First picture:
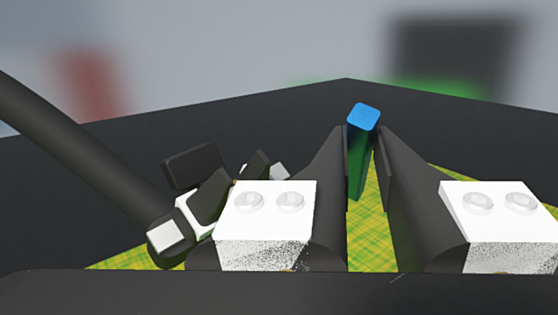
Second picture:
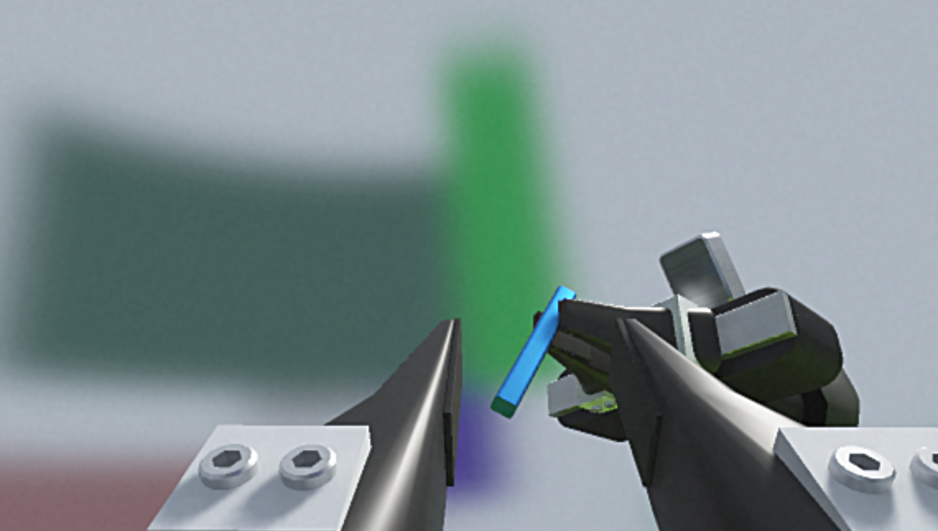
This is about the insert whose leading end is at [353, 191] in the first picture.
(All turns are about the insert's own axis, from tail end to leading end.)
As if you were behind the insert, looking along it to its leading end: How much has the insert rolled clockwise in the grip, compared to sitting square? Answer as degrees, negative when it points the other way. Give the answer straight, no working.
28
